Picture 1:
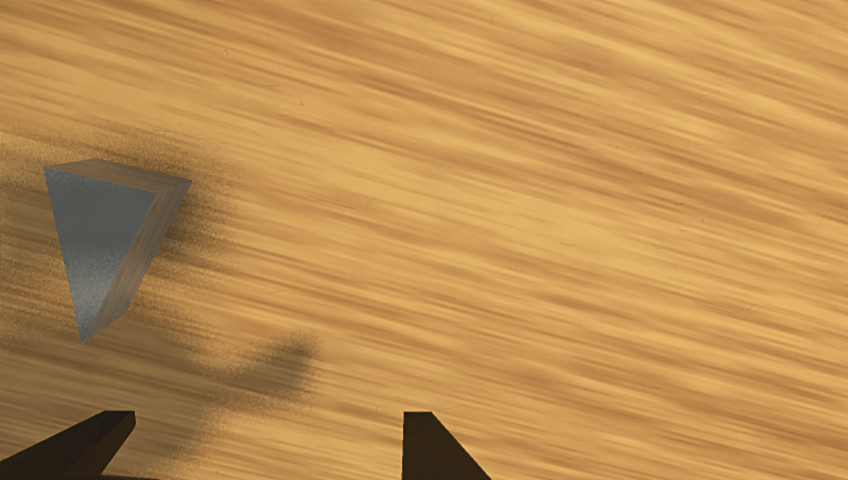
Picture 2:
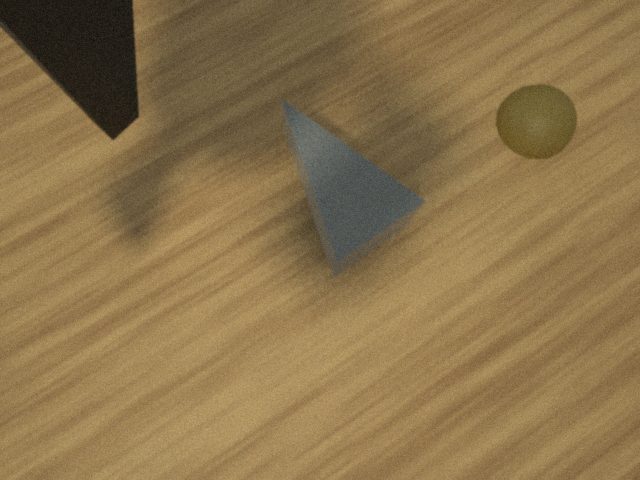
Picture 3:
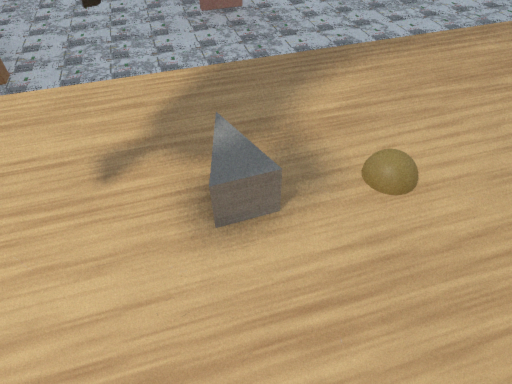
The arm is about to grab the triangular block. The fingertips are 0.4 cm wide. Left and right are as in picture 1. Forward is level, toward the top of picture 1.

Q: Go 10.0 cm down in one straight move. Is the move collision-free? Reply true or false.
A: true
